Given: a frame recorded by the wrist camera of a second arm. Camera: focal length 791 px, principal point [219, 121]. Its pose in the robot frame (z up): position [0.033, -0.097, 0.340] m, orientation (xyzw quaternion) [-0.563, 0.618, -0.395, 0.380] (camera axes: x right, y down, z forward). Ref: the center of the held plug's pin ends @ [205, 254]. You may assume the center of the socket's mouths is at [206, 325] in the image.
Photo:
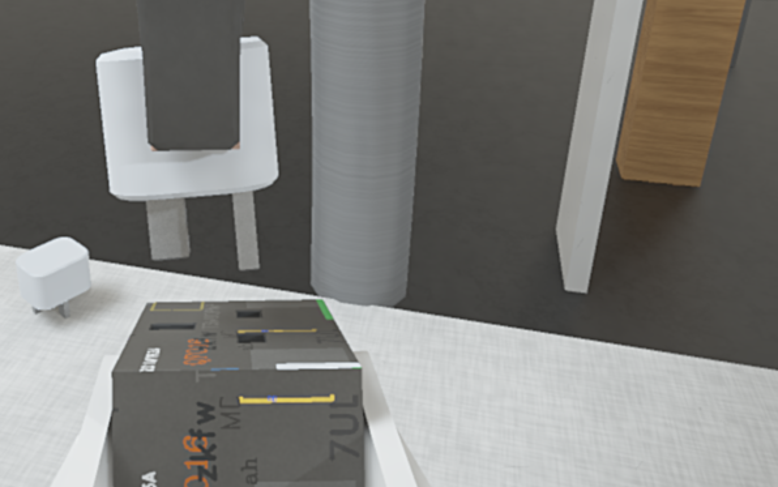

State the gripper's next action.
Swing the held plug's back end 4° right and 8° farther from the camera, pivoting on its leading end. Then slide it straight in.
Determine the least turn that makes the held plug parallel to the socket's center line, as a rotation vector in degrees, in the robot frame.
[4, 8, -2]
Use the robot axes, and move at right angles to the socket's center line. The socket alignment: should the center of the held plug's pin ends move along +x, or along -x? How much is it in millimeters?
0.2 mm +x
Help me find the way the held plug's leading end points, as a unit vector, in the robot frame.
[-0.28, -0.04, -0.96]
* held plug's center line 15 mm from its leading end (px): [199, 187]
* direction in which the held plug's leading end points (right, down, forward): [0.09, 0.99, 0.12]
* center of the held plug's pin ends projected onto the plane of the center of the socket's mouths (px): [206, 326]
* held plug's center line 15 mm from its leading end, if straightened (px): [203, 186]
